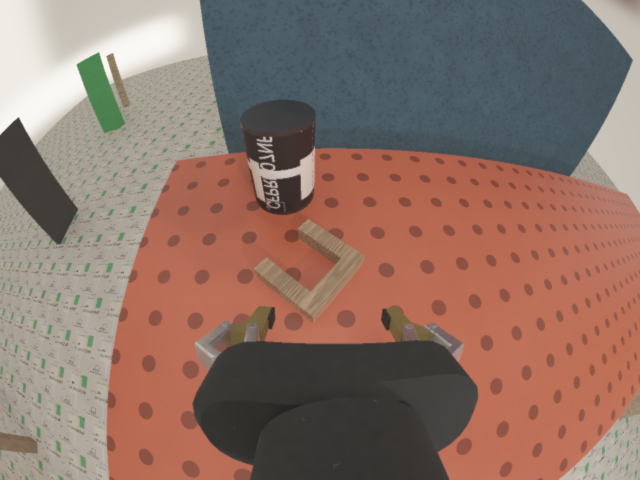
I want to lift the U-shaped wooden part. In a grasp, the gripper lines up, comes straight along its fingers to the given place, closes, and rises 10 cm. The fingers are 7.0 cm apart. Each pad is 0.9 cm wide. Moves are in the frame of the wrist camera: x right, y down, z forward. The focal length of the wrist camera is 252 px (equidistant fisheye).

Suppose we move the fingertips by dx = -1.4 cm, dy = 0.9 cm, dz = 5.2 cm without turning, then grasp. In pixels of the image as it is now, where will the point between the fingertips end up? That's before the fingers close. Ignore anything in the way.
(310, 307)

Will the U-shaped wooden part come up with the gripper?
No
